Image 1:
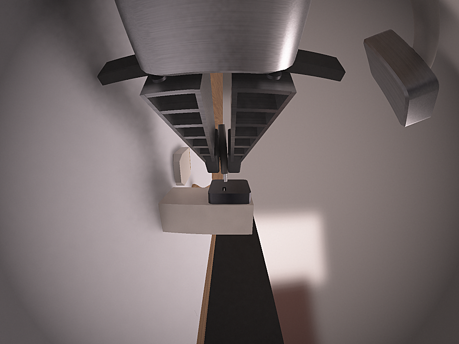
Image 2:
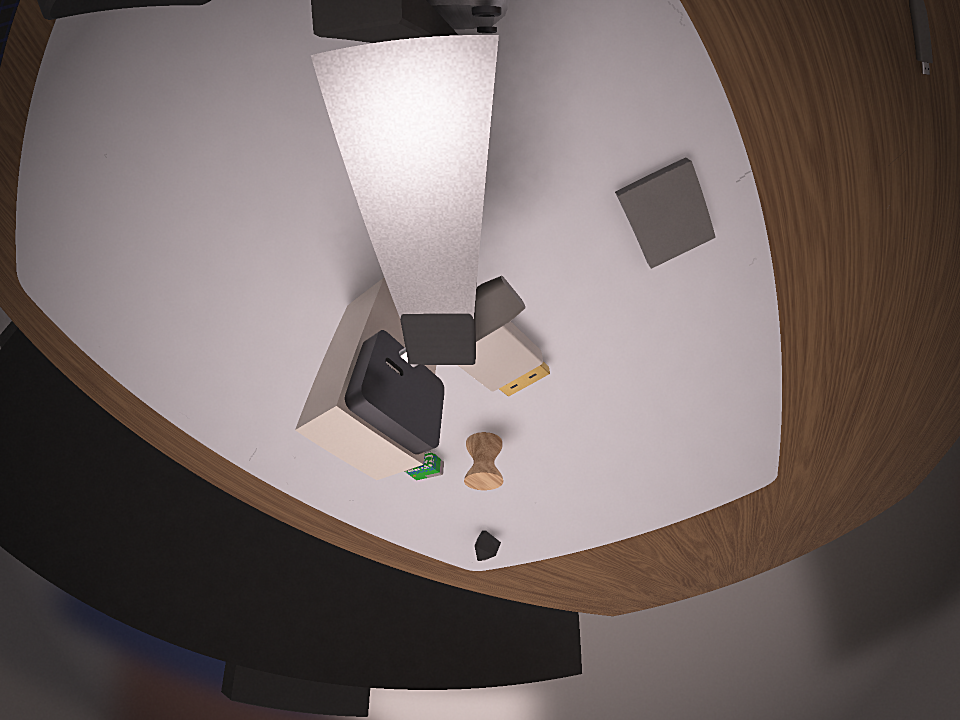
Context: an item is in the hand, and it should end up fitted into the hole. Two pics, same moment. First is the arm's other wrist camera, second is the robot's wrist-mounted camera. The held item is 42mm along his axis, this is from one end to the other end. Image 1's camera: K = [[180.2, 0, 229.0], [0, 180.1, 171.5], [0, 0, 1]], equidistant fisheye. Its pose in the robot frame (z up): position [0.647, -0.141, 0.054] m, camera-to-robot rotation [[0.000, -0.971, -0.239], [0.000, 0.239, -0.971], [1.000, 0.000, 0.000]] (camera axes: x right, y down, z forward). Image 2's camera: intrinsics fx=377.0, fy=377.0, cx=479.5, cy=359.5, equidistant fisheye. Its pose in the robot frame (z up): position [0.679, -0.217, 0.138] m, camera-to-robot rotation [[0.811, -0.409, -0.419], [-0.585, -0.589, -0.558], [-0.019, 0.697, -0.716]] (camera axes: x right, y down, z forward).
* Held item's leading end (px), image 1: (225, 180)
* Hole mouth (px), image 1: (224, 188)
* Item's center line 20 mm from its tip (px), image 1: (223, 154)
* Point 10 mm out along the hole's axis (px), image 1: (224, 176)
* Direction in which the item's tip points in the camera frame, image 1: [0.06, 0.97, 0.25]
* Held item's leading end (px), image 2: (407, 359)
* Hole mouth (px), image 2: (394, 366)
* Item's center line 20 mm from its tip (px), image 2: (454, 329)
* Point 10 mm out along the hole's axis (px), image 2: (415, 354)
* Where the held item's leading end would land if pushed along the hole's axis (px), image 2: (392, 368)
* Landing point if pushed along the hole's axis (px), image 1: (225, 189)
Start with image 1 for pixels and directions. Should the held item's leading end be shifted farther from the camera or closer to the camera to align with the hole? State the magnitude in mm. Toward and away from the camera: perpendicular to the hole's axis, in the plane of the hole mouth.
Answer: 0.7 mm farther
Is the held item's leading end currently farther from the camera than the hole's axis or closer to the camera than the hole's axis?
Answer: Closer
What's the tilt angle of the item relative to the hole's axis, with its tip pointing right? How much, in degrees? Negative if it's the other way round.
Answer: 4
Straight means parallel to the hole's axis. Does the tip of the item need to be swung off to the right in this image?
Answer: No.
